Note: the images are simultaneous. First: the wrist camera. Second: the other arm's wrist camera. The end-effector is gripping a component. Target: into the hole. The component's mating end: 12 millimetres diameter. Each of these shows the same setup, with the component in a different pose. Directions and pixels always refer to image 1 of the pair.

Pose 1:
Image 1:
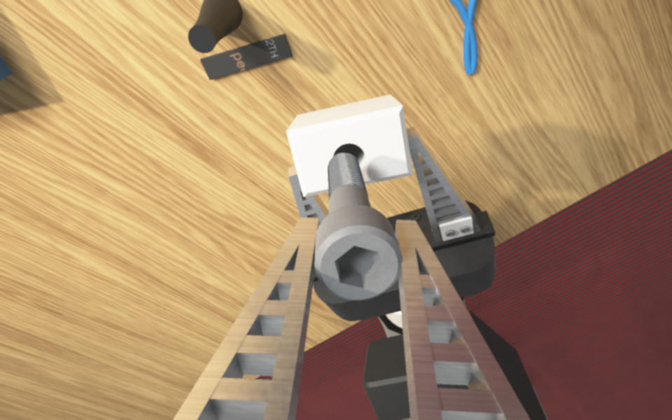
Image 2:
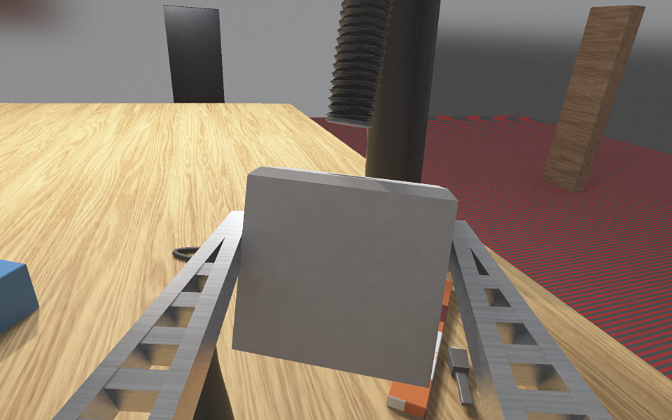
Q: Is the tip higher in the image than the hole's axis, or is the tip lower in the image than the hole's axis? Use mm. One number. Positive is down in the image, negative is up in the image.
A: -0.2
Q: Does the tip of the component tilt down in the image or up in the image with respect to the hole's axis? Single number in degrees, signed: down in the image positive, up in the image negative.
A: -2.2
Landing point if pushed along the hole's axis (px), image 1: [343, 159]

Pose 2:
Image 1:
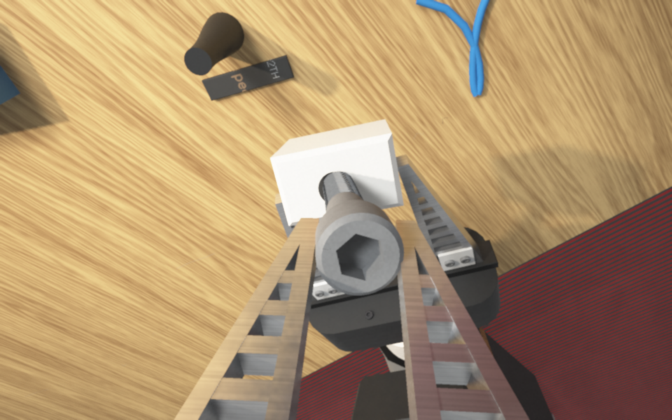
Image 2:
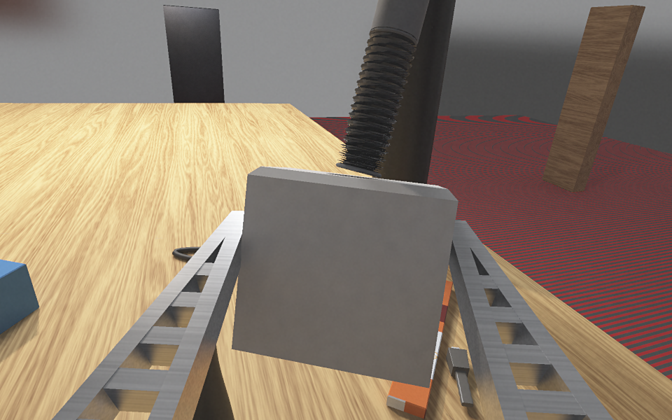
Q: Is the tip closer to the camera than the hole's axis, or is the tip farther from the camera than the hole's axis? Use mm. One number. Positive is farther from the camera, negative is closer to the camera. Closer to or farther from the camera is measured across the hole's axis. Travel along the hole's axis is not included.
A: -1.4
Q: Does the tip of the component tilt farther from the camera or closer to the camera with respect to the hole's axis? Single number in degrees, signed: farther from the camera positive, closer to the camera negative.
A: 5.0
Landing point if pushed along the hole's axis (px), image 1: [338, 185]

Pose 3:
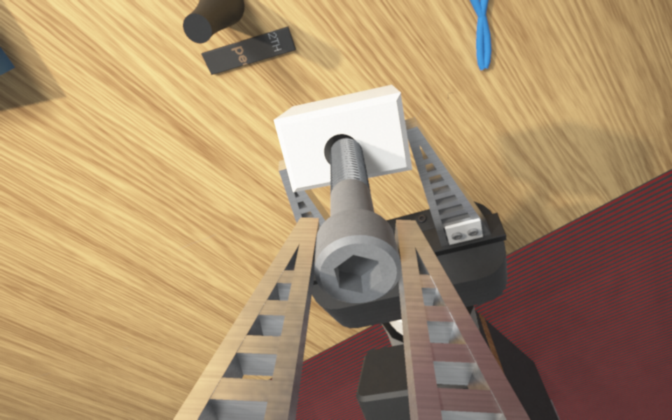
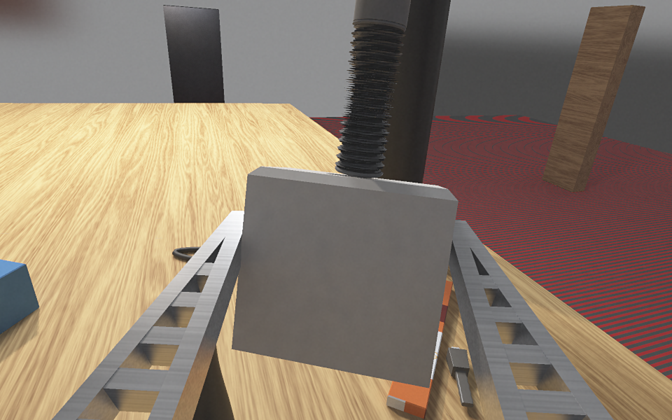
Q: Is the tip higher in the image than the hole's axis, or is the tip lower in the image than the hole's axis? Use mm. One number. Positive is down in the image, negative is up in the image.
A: 0.2
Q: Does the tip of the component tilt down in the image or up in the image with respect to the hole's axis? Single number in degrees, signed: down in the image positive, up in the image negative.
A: -9.3
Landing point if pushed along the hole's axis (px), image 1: [346, 152]
